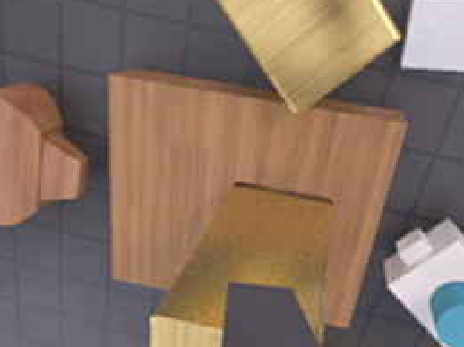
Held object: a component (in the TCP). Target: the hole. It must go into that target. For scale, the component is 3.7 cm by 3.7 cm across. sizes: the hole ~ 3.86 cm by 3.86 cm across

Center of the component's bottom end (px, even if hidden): (273, 239)
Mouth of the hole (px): (275, 235)
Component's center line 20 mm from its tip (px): (265, 265)
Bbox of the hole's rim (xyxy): [222, 180, 334, 286]
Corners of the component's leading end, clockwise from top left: (232, 186), (331, 205), (311, 288), (223, 270)
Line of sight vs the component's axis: 27 degrees
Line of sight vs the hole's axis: 26 degrees
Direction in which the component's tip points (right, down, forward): [0.19, -0.48, 0.86]
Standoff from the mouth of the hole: 8.7 mm
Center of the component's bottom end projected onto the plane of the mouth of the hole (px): (276, 230)
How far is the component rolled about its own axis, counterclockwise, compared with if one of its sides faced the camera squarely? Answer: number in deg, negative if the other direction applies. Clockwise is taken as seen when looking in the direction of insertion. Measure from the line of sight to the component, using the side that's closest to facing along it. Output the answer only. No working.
7
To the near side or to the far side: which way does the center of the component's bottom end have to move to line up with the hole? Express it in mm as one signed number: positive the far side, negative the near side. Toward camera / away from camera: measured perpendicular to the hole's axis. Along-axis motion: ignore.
2.4
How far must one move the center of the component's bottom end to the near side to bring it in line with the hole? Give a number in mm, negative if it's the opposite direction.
-2.4
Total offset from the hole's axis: 2.4 mm
